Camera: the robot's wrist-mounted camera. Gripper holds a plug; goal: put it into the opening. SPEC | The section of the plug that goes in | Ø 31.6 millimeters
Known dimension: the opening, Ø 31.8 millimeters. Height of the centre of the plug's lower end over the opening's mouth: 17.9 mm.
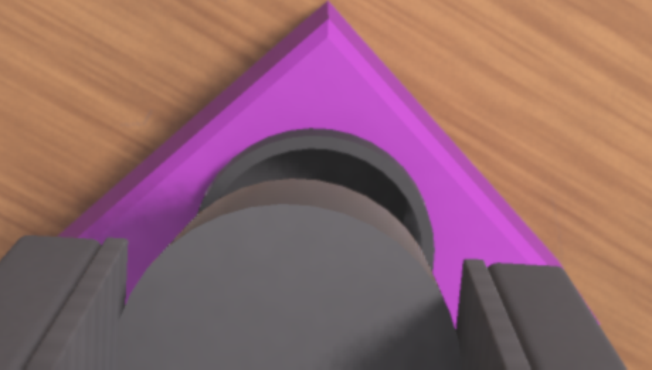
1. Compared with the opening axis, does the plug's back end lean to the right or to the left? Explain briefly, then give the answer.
Leading end at [302, 277]
20 mm back along its center line: [289, 360]
If it were straight, that would be at [297, 367]
The difference has a component of 8.9 px to the left
At about 10.16 px/mm, that's 8.9 / 10.16 = 0.9 mm
Its back end leans asin(0.9 / 20) = 3° that way, so its leading end points to the right
Answer: Left

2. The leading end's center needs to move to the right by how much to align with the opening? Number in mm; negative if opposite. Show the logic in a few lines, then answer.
Leading end at [302, 277], opening at [313, 254]
Gap along the axis ≈ 17.9 mm
Pushed straight in, it lands at [305, 222]
Its miss has a component of 8.8 px to the left
Scale that way ≈ 6.95 px/mm
Offset = 8.8 / 6.95 = 1.3 mm
Answer: 1.3

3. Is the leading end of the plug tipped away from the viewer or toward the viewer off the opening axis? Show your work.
If it were straight, the plug would be seen about 25° from end-on
It's seen about 23° from end-on
Its back end leans 25 - 23 = 2° toward the viewer, so its leading end points away from the viewer
Answer: Away

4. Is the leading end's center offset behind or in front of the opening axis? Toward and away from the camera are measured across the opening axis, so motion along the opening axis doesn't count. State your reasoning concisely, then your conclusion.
Leading end at [302, 277], opening at [313, 254]
Gap along the axis ≈ 17.9 mm
Pushed straight in, it lands at [305, 222]
Its miss has a component of 32.3 px toward the viewer
Scale that way ≈ 6.6 px/mm
Offset = 32.3 / 6.6 = 4.9 mm
Answer: In front

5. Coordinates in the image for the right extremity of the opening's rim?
[422, 257]

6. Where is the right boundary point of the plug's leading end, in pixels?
[399, 281]

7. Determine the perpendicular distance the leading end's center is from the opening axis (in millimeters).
5.1
